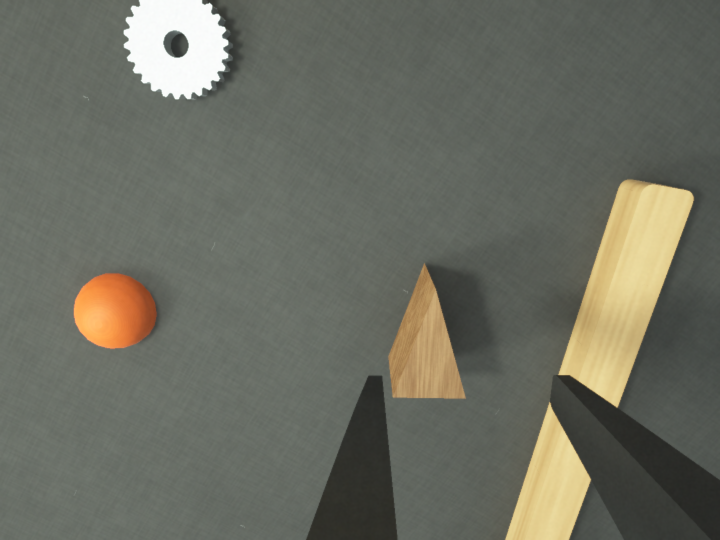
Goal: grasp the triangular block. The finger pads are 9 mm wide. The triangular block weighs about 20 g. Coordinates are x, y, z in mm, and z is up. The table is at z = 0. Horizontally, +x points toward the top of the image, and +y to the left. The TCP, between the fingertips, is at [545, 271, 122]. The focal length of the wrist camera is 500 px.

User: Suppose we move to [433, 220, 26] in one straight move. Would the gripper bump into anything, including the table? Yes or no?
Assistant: No

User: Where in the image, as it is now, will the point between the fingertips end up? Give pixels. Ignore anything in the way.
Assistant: [515, 486]

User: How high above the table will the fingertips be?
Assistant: 26 mm

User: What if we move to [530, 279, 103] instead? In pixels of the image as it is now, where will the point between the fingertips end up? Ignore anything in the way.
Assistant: [426, 397]

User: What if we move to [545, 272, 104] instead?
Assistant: [453, 355]

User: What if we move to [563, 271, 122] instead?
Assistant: [471, 323]

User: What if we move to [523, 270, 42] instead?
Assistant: [428, 338]

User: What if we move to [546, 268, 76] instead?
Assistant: [450, 318]

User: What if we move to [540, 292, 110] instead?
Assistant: [383, 380]

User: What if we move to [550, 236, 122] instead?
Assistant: [608, 371]
